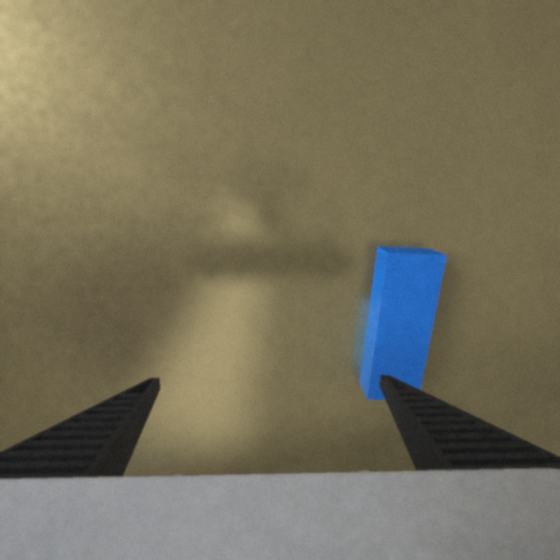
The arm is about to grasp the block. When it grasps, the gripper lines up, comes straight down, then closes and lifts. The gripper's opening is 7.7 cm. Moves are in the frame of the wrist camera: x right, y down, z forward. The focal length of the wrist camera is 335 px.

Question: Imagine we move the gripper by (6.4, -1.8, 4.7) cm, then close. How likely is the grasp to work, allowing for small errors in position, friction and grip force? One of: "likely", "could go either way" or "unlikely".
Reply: could go either way

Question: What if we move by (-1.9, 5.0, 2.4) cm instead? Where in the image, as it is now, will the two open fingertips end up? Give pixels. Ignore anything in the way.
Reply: (135, 485) and (318, 481)

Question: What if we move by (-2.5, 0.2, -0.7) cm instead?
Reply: (75, 396) and (309, 393)

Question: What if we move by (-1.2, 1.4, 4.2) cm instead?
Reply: (166, 386) and (329, 384)
